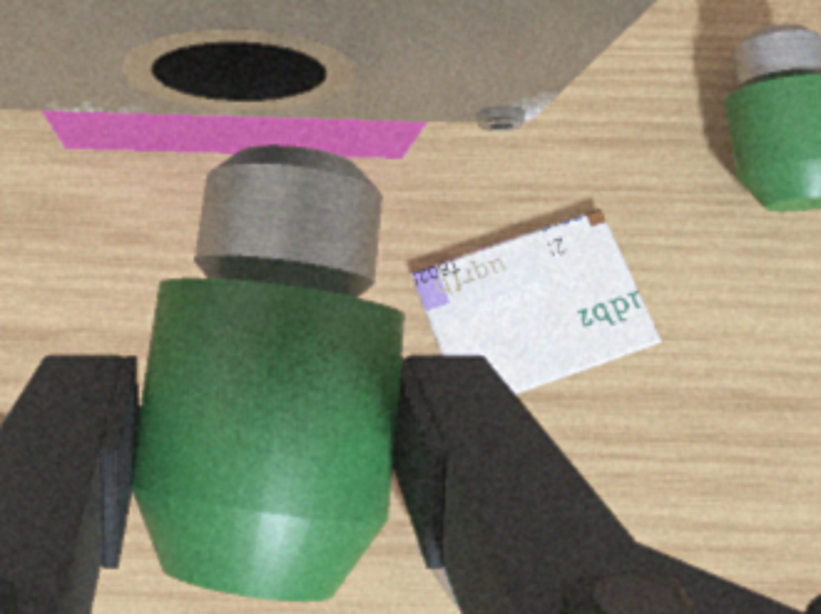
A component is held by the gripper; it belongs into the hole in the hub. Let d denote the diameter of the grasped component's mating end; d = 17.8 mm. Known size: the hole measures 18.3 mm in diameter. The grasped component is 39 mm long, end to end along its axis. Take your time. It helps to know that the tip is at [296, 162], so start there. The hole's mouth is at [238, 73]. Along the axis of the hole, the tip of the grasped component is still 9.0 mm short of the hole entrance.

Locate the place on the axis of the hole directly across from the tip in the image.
[236, 158]
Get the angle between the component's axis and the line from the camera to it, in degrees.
75°
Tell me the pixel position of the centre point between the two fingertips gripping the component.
[264, 404]
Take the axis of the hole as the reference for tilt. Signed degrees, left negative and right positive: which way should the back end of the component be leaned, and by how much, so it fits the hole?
+6°
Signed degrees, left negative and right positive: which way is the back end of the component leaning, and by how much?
-6°
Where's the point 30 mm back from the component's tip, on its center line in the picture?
[260, 473]
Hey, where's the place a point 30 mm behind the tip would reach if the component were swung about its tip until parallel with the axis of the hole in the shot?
[293, 476]
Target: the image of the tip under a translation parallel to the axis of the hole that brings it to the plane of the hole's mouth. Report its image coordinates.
[297, 79]
